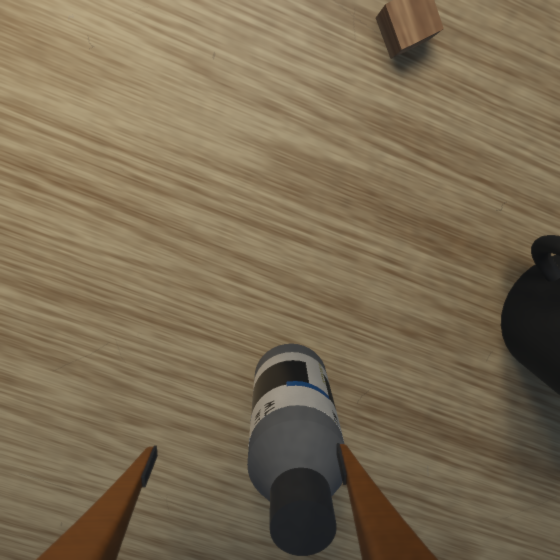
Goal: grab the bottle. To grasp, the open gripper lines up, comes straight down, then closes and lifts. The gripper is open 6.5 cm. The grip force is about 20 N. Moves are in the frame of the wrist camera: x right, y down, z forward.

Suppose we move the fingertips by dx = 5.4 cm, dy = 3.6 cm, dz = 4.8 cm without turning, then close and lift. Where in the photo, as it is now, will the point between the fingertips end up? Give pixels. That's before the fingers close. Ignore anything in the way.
(369, 488)

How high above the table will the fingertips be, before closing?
11.4 cm

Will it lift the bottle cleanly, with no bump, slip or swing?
No
